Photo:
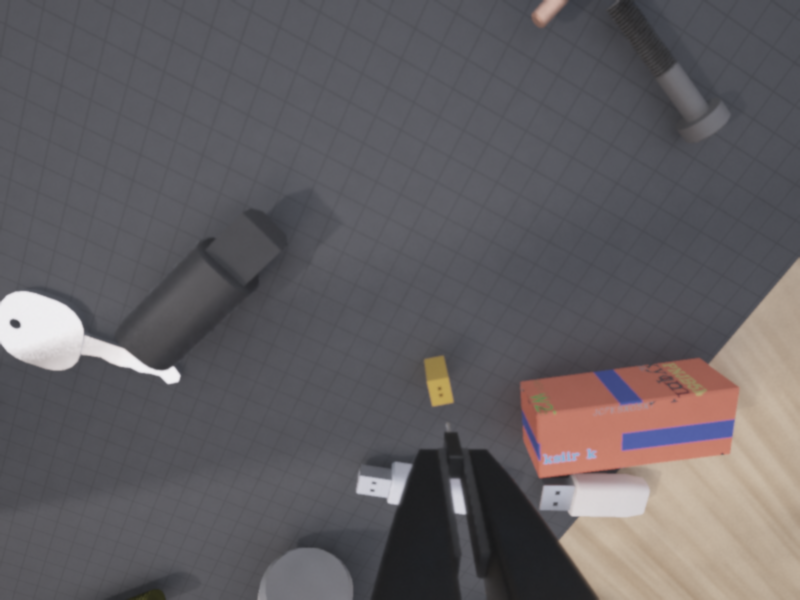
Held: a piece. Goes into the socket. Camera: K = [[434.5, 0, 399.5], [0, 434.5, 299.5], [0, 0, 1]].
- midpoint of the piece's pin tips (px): [447, 428]
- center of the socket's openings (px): [440, 392]
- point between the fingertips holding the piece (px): [451, 457]
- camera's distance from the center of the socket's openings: 14.2 cm
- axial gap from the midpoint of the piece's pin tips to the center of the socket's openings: 16.5 mm
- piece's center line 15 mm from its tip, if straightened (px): [454, 465]
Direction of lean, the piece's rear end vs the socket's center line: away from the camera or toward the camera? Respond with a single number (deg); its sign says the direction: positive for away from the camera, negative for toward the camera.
-9
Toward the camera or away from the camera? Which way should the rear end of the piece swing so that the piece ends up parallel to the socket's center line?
away
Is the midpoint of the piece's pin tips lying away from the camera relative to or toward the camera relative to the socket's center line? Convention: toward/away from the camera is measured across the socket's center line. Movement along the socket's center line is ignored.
away
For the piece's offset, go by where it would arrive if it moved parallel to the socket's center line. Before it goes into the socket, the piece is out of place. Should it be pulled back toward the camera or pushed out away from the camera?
Pulled back
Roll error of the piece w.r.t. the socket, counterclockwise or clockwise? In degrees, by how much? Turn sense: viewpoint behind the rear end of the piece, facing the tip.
clockwise, 14°
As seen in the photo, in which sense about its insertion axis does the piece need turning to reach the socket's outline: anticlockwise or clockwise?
anticlockwise
